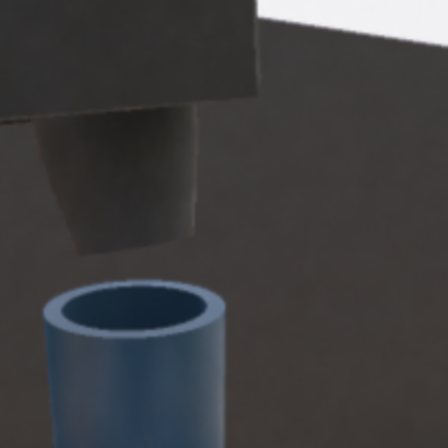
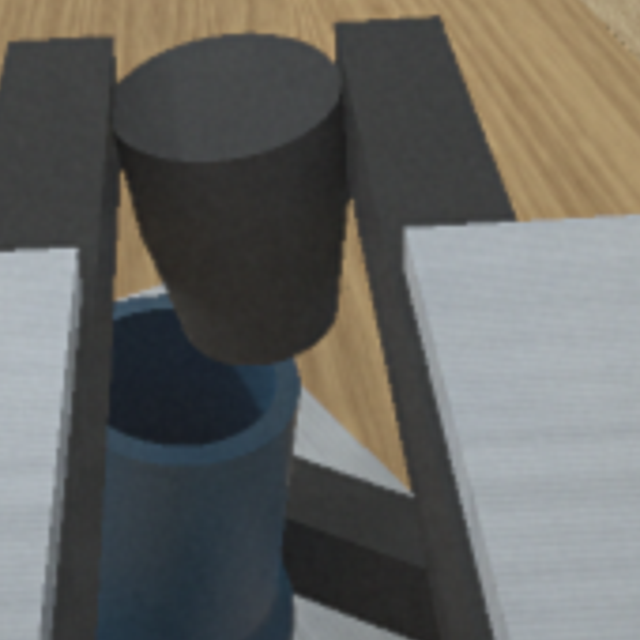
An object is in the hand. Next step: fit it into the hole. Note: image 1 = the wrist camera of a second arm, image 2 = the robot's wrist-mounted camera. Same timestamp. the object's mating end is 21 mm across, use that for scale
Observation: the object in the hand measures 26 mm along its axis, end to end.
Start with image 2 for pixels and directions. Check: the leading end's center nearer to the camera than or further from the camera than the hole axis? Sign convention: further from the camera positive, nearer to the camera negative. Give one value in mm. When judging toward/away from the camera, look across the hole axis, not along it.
-3

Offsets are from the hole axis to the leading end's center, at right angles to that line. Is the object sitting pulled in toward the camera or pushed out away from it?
Pulled in toward the camera, 3 mm.

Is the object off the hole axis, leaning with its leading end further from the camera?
yes

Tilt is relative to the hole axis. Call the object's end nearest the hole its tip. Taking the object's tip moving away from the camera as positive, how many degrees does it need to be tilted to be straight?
-3.0°
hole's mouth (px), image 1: [134, 306]
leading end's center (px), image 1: [134, 244]
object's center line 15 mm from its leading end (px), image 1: [116, 129]
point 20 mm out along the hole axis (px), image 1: [129, 169]
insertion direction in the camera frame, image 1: [0.04, 0.91, 0.41]
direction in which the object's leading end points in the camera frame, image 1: [0.16, 0.96, 0.23]
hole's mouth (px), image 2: [175, 373]
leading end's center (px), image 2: [260, 311]
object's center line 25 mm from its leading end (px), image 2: [225, 104]
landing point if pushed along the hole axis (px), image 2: [251, 399]
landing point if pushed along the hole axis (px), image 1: [137, 325]

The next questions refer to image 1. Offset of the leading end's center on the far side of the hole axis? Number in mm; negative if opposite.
-9

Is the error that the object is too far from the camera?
No

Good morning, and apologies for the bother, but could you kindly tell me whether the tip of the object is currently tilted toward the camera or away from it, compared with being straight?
Toward

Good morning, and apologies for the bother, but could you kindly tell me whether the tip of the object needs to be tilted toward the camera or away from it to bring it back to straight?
Away
